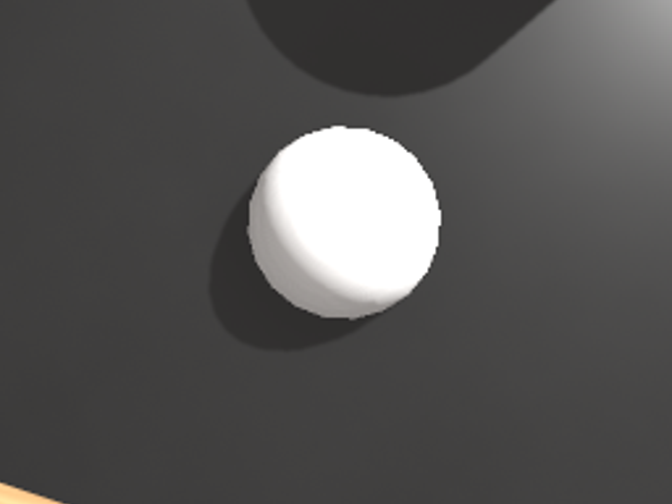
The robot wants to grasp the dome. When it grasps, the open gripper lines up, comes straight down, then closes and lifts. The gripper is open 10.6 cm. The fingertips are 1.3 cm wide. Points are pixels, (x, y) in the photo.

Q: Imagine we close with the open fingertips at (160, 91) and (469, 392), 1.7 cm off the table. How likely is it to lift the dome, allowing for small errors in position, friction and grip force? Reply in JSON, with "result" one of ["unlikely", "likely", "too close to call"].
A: {"result": "unlikely"}
